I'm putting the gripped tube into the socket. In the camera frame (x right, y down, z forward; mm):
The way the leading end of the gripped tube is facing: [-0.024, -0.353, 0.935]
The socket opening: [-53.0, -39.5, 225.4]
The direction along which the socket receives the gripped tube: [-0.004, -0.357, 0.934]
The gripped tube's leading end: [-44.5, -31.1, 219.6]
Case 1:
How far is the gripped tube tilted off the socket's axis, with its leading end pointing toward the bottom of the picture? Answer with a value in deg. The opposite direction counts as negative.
0

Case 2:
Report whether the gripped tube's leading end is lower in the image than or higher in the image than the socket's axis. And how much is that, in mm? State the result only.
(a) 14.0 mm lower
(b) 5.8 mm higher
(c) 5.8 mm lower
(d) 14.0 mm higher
c

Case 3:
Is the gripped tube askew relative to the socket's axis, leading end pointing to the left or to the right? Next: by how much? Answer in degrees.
left, 1°

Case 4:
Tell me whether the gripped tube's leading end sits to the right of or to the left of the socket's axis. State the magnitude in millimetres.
right, 8.5 mm
